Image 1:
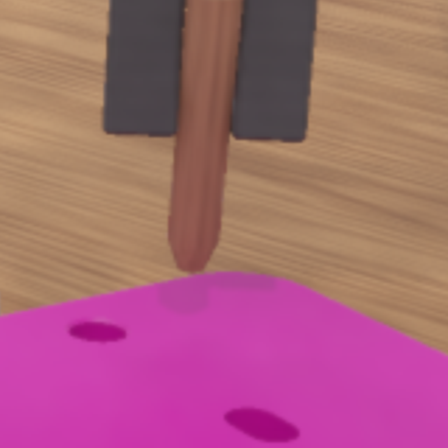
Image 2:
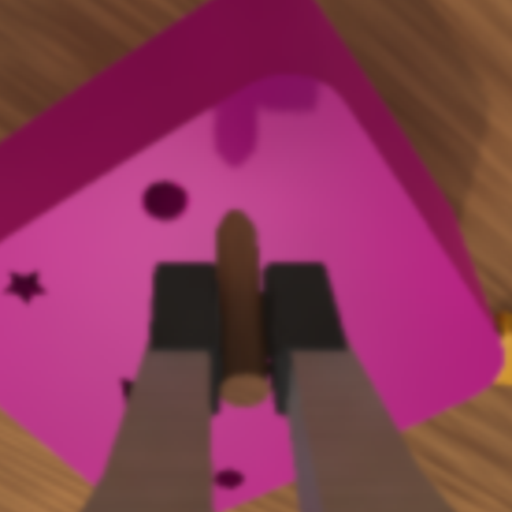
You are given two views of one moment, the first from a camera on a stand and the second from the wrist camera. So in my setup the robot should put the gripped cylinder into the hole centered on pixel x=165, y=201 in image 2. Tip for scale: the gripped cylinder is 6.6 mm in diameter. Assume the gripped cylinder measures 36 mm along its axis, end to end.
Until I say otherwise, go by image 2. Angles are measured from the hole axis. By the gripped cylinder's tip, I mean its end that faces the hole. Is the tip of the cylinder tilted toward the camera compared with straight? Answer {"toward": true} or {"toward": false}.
{"toward": true}
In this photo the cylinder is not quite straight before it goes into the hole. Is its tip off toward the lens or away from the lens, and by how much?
Toward the lens, 4°
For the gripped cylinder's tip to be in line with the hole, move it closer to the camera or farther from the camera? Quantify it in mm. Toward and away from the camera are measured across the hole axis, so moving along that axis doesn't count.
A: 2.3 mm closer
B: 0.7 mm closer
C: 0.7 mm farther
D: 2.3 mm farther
D
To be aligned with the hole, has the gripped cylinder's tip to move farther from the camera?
Yes
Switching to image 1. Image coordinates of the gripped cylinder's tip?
[190, 266]
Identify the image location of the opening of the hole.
[98, 329]
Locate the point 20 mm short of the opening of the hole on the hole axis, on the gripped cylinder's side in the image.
[107, 180]
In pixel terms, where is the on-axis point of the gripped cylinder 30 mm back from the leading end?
[211, 37]
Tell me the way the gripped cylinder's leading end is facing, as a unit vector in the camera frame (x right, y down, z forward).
[-0.01, 0.87, 0.49]
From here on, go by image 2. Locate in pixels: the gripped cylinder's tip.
[235, 217]
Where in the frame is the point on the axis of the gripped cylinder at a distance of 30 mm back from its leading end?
[243, 359]
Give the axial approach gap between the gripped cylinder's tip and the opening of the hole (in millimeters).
8.2 mm
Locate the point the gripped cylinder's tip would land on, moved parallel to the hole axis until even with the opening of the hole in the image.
[233, 188]
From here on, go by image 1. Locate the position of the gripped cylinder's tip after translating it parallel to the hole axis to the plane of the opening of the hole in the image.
[185, 326]
